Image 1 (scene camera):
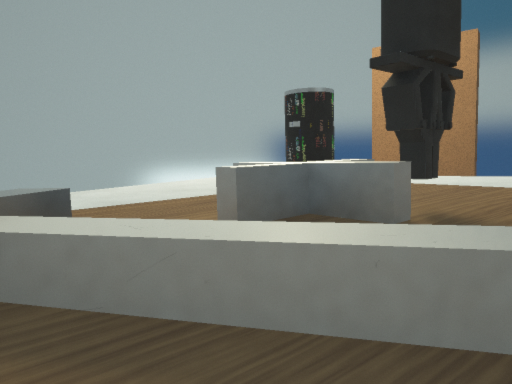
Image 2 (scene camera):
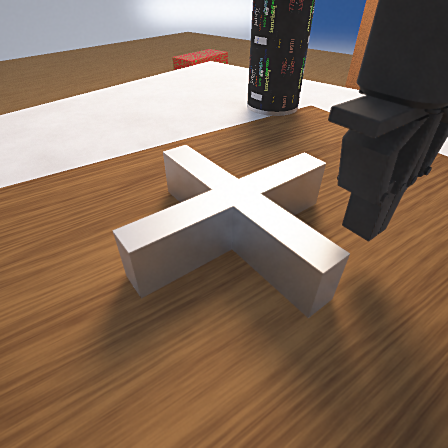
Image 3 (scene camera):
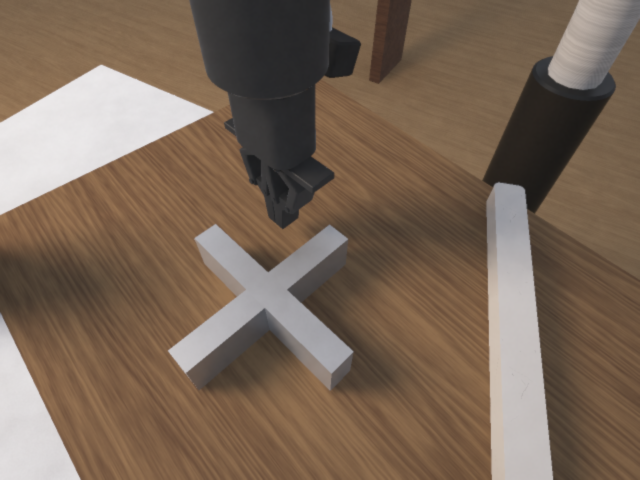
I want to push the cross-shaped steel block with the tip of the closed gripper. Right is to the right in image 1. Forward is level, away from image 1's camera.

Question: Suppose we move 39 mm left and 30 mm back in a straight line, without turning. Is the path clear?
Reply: No.
